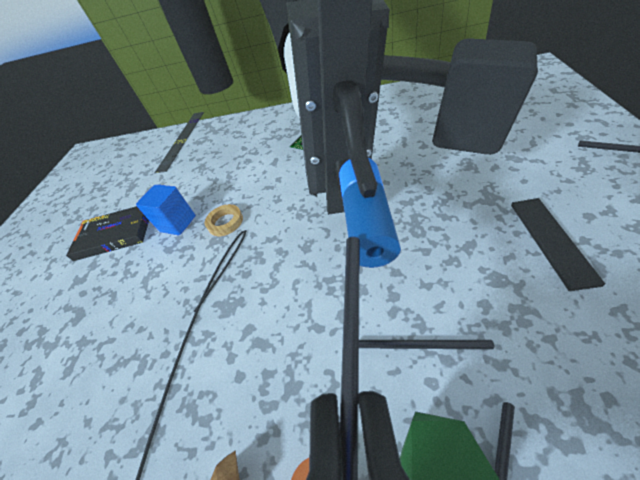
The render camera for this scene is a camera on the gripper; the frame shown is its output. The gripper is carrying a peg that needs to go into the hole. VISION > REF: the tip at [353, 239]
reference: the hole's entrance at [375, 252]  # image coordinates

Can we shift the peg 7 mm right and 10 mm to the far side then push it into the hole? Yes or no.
No. Swing the peg's rear end 9° right and 8° to the near side, pivoting on its tip. Then make that move, and slide it straight in.
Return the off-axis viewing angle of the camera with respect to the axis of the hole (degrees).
52
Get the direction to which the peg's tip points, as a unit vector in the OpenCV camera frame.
[0.08, -0.84, 0.54]
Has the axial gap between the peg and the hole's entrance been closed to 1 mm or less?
Yes
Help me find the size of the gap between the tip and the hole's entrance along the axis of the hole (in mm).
1
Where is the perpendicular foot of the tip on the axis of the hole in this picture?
[375, 253]
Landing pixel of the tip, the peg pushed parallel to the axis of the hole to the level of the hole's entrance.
[352, 238]
